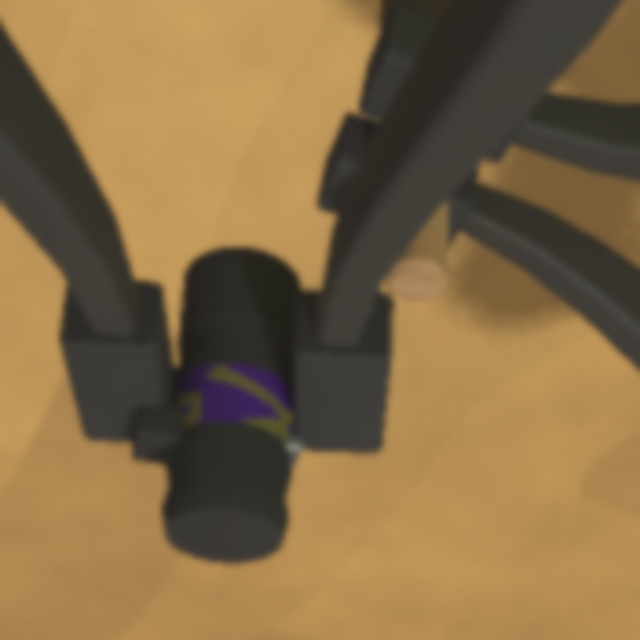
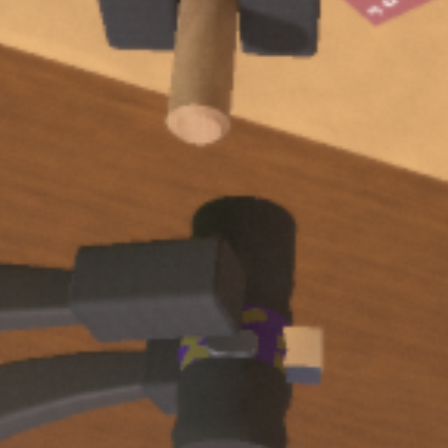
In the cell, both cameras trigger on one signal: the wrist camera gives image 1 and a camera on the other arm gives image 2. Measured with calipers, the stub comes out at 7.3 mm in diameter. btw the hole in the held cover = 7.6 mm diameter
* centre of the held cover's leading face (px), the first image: (242, 282)
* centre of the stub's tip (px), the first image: (415, 286)
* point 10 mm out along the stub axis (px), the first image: (413, 361)
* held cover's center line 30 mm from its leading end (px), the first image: (225, 518)
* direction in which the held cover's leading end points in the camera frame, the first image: [0.04, -0.93, 0.36]
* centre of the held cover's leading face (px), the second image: (244, 222)
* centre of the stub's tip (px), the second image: (197, 130)
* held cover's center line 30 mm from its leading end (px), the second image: (229, 440)
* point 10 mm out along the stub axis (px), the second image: (190, 203)
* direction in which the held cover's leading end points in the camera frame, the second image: [0.04, -0.88, 0.48]
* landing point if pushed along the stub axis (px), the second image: (244, 218)
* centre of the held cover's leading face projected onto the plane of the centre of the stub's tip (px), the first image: (243, 278)
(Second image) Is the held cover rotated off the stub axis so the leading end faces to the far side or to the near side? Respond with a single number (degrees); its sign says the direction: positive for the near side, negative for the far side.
0
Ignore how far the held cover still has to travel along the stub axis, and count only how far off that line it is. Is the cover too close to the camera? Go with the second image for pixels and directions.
No.
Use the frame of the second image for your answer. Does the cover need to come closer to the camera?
Yes.
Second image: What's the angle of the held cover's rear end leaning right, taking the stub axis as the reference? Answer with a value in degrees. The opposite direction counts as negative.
0
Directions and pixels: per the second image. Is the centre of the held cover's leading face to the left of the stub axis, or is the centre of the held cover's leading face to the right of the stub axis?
right
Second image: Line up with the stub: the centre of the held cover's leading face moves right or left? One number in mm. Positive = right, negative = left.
-6.6
